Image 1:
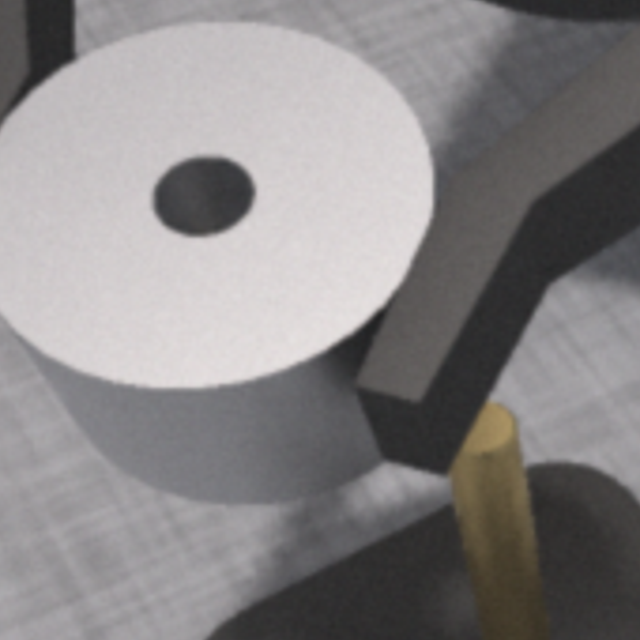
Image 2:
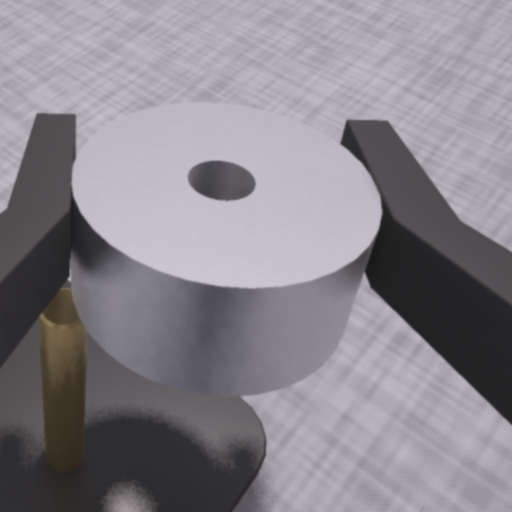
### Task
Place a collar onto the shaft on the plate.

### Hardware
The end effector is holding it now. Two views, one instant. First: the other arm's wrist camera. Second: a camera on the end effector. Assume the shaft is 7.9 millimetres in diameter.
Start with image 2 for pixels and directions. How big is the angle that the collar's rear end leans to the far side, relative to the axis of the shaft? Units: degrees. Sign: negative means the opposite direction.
8
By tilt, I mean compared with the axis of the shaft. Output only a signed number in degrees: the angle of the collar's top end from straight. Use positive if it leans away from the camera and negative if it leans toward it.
8
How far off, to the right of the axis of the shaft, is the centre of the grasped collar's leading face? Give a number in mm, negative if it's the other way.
21
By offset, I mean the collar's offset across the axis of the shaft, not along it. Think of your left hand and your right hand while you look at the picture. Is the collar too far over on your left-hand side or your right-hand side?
It's too far over on the right-hand side.
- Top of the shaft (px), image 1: [478, 426]
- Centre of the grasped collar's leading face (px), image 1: [266, 330]
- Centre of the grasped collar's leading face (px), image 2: [204, 285]
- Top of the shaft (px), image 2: [63, 306]
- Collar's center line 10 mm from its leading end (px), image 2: [212, 234]
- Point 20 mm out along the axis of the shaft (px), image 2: [62, 220]
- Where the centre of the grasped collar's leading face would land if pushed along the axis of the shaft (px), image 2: [199, 311]
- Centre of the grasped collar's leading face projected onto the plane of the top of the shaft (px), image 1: [280, 375]
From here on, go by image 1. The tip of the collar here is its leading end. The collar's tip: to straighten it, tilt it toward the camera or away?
Toward, by 7°.
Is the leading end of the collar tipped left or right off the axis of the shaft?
Right
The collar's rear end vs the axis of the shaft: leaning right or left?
Left
